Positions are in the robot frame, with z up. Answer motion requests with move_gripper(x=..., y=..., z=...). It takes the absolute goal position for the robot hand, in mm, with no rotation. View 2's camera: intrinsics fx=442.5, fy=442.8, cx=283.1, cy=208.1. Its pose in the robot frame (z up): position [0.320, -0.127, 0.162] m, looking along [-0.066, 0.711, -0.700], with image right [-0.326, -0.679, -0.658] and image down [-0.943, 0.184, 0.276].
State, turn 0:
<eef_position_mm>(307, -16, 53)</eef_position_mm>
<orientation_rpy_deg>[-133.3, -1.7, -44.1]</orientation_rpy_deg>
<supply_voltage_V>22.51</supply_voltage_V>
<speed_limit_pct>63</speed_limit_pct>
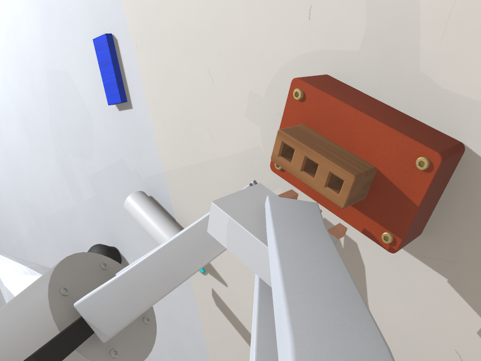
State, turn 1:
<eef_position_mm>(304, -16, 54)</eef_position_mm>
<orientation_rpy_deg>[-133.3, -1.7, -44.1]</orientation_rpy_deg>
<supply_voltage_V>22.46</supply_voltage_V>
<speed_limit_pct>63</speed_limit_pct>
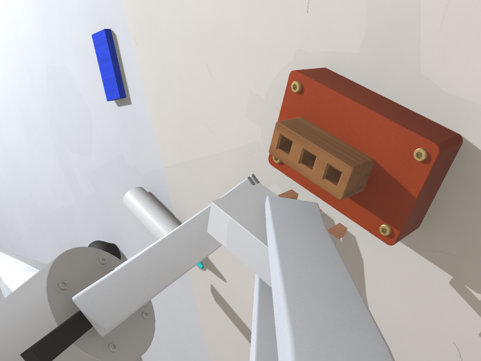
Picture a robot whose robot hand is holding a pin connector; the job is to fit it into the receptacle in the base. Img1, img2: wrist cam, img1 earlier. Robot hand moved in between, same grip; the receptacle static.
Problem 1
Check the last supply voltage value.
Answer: 22.46 V
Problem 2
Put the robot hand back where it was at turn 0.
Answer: move_gripper(x=307, y=-16, z=53)
